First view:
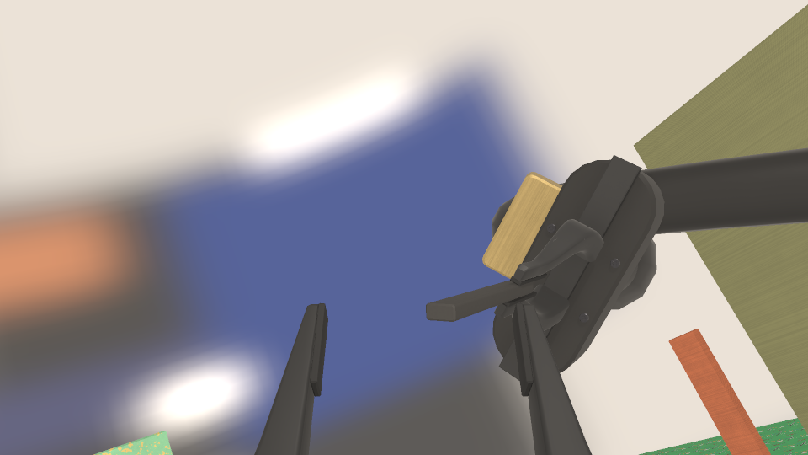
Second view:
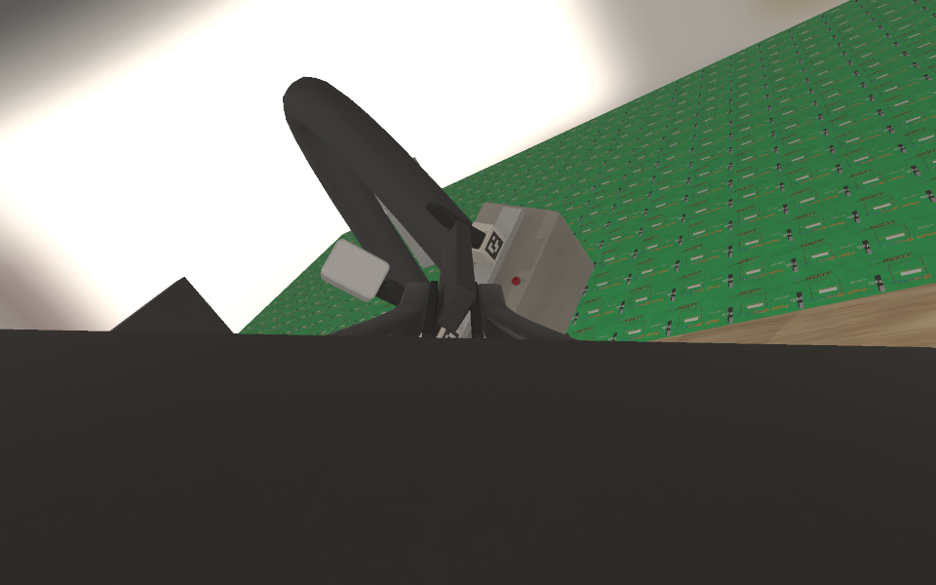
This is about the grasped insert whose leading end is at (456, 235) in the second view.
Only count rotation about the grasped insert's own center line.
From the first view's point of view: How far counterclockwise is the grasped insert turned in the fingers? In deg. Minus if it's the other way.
29
